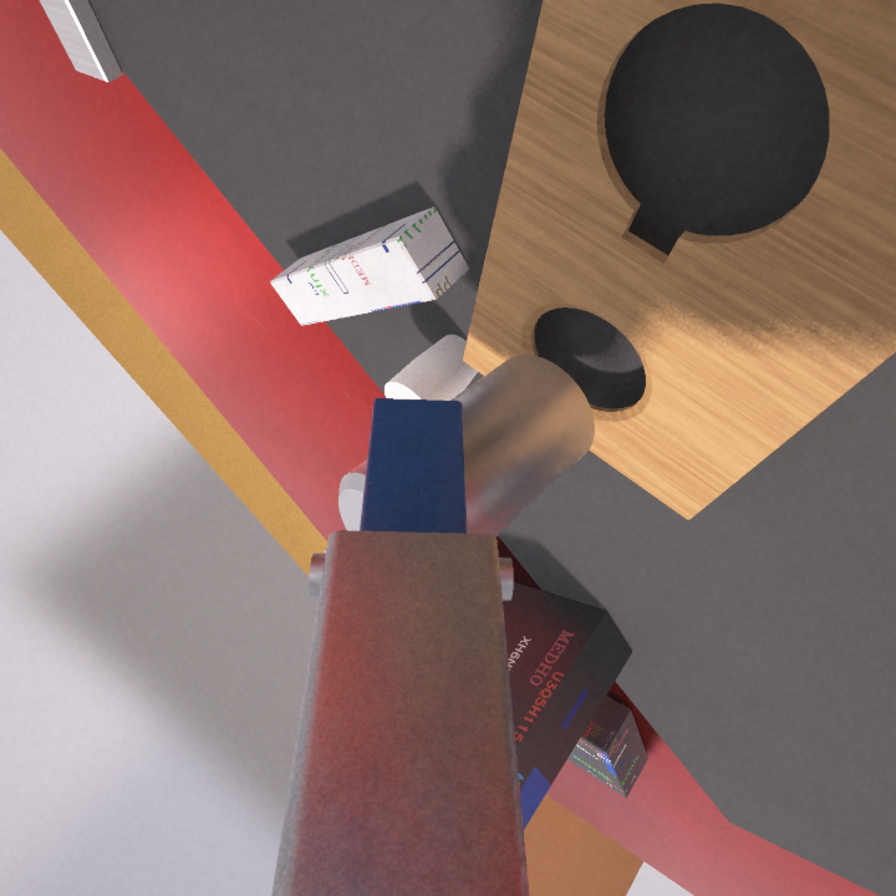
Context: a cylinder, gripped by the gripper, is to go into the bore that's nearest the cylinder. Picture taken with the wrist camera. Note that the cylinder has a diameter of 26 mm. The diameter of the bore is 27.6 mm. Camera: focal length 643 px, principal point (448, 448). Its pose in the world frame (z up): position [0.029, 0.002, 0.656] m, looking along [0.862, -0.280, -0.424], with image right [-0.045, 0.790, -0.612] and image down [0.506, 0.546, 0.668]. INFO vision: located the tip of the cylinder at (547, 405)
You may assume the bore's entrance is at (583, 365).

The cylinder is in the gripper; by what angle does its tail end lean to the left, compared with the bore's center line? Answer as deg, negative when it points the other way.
+8
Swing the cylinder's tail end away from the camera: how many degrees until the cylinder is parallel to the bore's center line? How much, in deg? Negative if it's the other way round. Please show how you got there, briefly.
Tip at (547, 405)
20 mm back along its center line: (487, 454)
If it were straight, that would be at (493, 468)
The difference has a component of 5.9 px nearer to the camera
At about 2.25 px/mm, that's 5.9 / 2.25 = 2.6 mm
Its tail end leans asin(2.6 / 20) = 7° that way, so its tip points further from the camera
=> +7
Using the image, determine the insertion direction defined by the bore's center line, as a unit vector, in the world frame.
[0.00, 0.00, -1.00]
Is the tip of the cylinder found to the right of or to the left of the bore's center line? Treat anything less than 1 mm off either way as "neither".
neither
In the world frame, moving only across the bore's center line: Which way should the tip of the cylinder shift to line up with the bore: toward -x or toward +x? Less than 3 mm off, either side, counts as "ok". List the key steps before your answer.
Move to the right ≈ 0.2 mm, along [0.23, 0.97, 0.00]
Move further from the camera ≈ -6.1 mm, along [0.97, -0.23, 0.00]
x: 0.2 × 0.23 + -6.1 × 0.97 = -5.9 mm
=> -x
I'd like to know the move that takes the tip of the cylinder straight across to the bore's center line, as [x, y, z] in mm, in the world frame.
[-5.9, 1.6, 0.0]
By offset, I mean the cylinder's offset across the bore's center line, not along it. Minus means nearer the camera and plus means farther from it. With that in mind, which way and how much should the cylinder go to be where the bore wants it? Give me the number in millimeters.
-6.1 mm
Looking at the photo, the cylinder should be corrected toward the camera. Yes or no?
Yes
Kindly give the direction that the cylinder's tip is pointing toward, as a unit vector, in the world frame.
[0.16, 0.10, -0.98]
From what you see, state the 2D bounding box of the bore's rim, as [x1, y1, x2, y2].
[529, 310, 643, 415]
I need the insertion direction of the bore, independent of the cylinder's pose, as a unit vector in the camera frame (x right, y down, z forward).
[0.61, -0.67, 0.42]
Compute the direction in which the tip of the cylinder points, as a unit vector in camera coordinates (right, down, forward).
[0.68, -0.52, 0.52]
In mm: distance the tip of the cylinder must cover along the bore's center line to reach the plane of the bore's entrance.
9.4 mm
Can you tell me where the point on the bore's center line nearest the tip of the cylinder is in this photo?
(559, 393)
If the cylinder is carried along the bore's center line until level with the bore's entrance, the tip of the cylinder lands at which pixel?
(571, 378)
